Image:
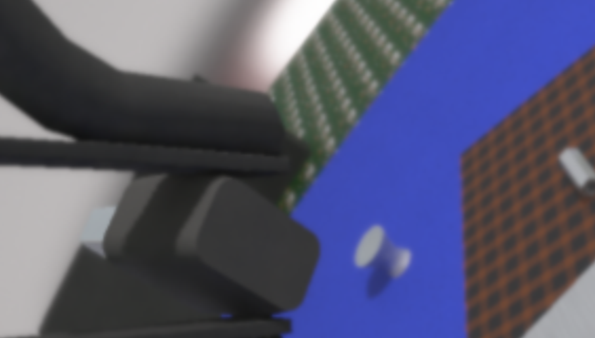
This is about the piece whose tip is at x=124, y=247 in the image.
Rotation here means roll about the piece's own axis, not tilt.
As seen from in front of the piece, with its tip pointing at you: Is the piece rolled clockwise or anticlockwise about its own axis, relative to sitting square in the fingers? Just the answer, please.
anticlockwise
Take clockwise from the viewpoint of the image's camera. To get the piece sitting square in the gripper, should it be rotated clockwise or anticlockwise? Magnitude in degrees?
anticlockwise, 28°
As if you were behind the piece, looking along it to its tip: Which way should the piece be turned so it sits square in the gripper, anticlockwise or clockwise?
anticlockwise
